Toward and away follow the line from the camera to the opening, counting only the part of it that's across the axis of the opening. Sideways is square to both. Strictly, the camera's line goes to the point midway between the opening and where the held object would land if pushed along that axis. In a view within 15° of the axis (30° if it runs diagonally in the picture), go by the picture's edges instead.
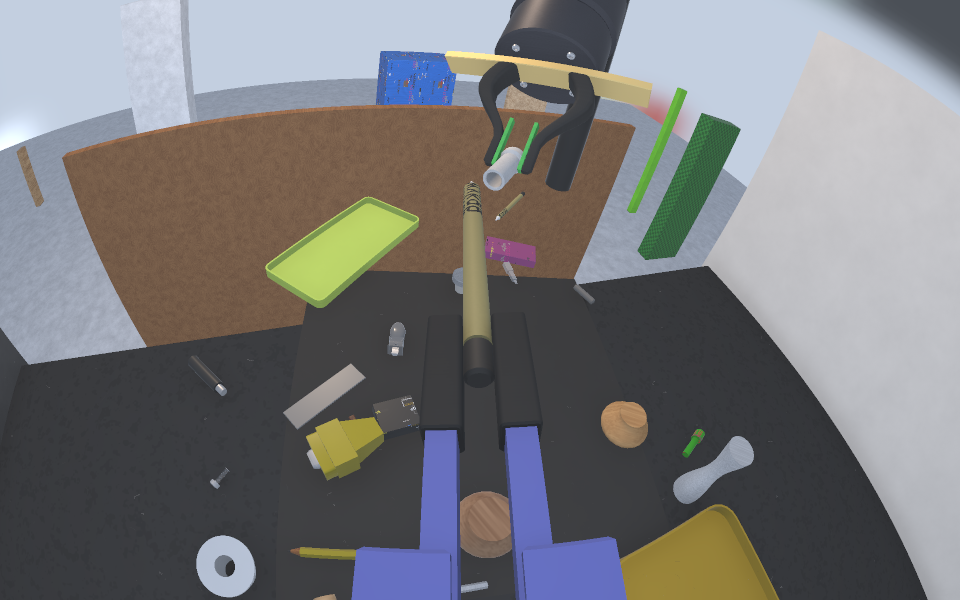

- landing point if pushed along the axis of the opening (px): [477, 176]
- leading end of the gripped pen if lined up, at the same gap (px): [488, 185]
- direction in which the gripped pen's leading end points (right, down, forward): [-0.03, -0.64, 0.77]
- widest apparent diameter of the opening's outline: 17 px
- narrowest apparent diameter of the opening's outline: 14 px
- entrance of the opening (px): [493, 180]
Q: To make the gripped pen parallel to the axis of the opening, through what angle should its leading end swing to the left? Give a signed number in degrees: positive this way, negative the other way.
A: -17
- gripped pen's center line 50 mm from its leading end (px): [473, 230]
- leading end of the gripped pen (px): [471, 181]
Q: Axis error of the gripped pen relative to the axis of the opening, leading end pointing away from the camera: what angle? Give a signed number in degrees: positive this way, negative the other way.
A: 20
